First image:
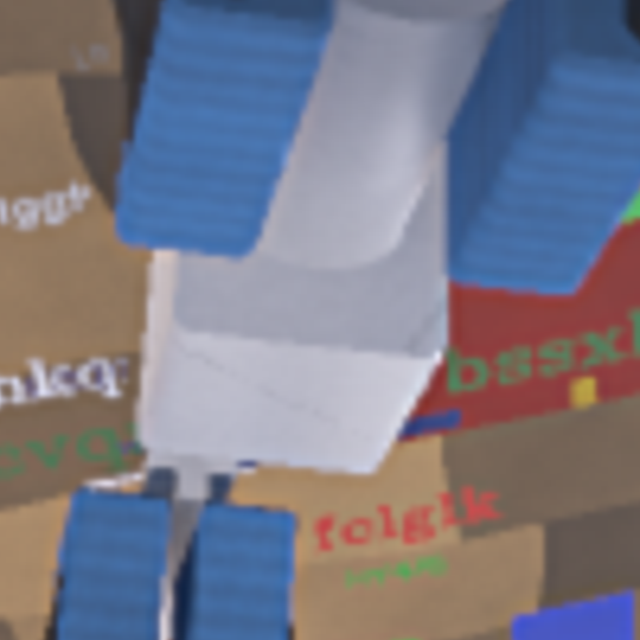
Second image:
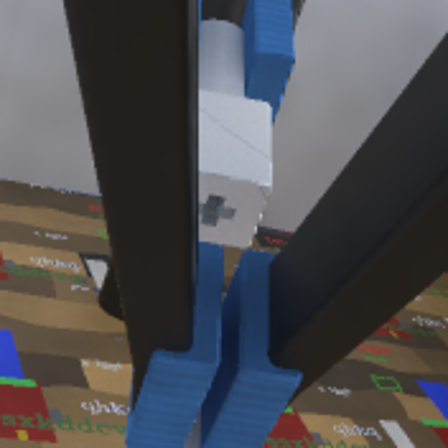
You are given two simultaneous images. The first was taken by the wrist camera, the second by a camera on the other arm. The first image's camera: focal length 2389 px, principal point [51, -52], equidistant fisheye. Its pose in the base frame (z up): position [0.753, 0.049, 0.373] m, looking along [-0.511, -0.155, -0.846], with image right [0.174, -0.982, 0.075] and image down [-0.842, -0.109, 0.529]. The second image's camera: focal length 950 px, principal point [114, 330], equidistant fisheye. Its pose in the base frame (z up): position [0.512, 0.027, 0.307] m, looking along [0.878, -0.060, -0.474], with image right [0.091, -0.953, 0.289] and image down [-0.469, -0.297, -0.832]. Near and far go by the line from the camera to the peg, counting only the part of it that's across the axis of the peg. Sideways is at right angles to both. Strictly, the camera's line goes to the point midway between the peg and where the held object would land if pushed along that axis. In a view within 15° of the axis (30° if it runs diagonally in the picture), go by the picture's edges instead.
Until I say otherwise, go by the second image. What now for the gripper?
Shift the gripped cover 2 mm left and 1 mm farther from the camera. Then guide it straight on.
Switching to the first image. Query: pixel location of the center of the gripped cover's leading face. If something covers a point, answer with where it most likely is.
[265, 350]
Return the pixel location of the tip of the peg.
[195, 457]
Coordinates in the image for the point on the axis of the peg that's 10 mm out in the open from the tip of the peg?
[212, 408]
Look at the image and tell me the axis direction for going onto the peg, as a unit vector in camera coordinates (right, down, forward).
[-0.07, 0.54, 0.84]
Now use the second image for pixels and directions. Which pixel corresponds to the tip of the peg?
[194, 334]
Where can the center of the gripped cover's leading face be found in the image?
[212, 210]
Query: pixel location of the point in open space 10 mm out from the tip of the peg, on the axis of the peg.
[197, 280]
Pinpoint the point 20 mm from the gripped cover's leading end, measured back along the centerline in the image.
[215, 126]
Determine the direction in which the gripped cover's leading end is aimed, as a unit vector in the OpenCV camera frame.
[-0.10, 0.81, -0.57]
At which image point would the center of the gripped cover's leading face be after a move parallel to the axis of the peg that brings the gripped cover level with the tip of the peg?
[207, 332]
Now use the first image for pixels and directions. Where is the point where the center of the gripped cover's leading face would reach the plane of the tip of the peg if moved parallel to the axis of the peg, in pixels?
[216, 474]
